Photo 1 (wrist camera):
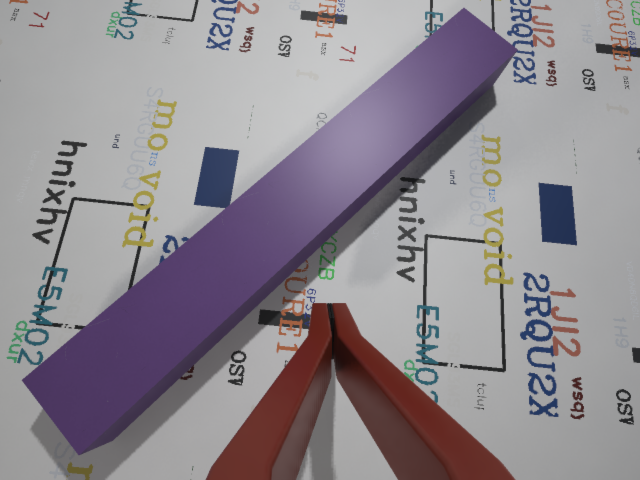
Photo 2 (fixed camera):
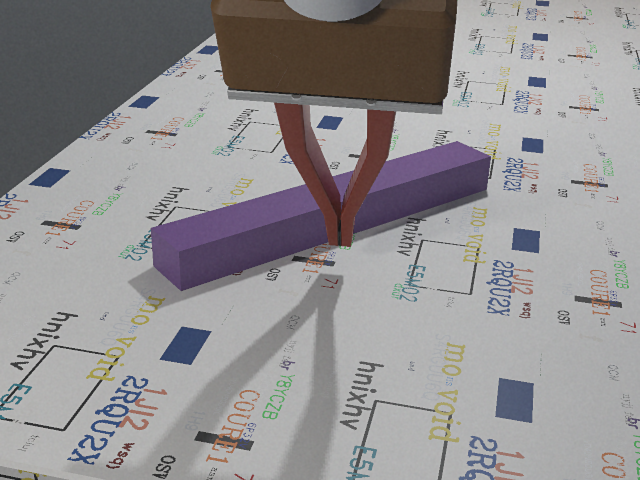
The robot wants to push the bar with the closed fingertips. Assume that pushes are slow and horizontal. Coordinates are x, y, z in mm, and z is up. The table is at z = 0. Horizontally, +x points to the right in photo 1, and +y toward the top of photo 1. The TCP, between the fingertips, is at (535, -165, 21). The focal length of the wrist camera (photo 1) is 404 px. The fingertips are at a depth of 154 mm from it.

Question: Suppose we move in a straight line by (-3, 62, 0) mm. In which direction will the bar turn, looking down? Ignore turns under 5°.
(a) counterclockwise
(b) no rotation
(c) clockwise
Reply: b

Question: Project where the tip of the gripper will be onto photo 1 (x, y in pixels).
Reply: (321, 174)

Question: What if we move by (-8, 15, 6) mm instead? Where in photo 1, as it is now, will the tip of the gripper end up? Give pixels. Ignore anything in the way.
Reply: (307, 279)

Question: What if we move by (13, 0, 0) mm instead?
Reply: (362, 322)

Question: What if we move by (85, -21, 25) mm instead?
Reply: (603, 385)
